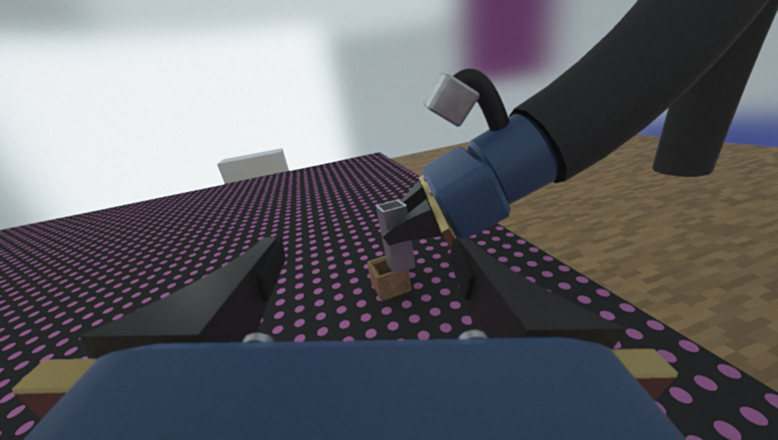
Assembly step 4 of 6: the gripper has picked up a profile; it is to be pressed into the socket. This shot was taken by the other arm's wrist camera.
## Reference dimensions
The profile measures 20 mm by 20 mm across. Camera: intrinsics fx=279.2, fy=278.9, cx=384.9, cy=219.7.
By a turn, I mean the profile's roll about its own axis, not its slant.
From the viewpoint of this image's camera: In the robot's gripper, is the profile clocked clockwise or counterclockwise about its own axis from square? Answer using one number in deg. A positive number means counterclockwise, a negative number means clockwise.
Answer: 19
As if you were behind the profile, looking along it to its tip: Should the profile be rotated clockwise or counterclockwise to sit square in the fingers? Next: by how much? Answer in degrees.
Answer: clockwise, 19°
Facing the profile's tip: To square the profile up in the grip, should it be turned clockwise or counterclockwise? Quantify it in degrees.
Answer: counterclockwise, 19°
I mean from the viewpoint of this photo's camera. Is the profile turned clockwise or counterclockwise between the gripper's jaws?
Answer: counterclockwise
